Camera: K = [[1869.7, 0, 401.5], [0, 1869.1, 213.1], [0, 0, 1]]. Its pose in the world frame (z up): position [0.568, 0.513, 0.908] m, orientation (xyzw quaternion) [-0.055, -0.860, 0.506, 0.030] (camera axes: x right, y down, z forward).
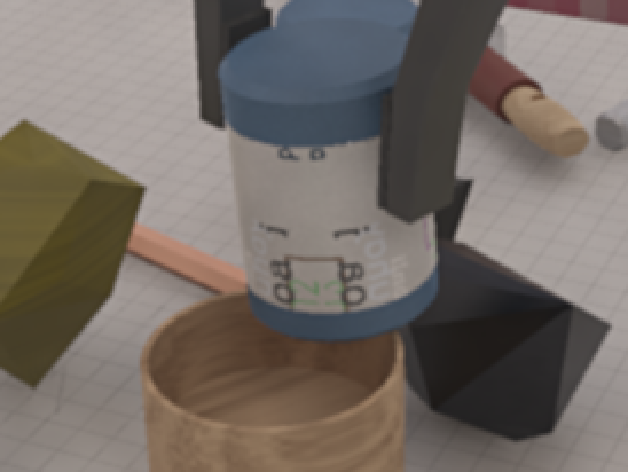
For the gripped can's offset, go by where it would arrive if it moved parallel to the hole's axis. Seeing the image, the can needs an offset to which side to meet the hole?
The left
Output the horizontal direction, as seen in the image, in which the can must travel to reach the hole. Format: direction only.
left
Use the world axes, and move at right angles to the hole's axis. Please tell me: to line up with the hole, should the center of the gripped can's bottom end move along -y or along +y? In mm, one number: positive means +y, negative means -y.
17
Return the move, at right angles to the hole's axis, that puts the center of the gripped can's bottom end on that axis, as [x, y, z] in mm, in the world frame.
[15.7, 16.8, 0.0]
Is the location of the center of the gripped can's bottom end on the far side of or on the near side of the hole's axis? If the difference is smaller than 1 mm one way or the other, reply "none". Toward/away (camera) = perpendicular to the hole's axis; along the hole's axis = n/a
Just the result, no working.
Far side
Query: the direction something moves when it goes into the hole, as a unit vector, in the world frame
[0.00, 0.00, -1.00]
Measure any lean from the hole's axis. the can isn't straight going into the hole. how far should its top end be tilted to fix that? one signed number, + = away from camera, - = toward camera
-2°
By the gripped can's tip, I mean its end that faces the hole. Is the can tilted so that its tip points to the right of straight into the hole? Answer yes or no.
yes
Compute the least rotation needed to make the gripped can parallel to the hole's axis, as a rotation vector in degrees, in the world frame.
[-2, -4, 0]
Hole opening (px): (272, 354)
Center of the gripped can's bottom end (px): (344, 298)
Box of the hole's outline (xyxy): [147, 290, 396, 427]
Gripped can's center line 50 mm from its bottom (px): (320, 71)
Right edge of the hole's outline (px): (396, 350)
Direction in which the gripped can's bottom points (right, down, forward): [0.07, 0.88, 0.46]
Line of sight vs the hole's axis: 57°
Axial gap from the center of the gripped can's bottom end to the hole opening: 1 mm
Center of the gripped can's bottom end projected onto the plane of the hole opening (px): (344, 303)
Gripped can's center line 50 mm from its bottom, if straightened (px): (338, 73)
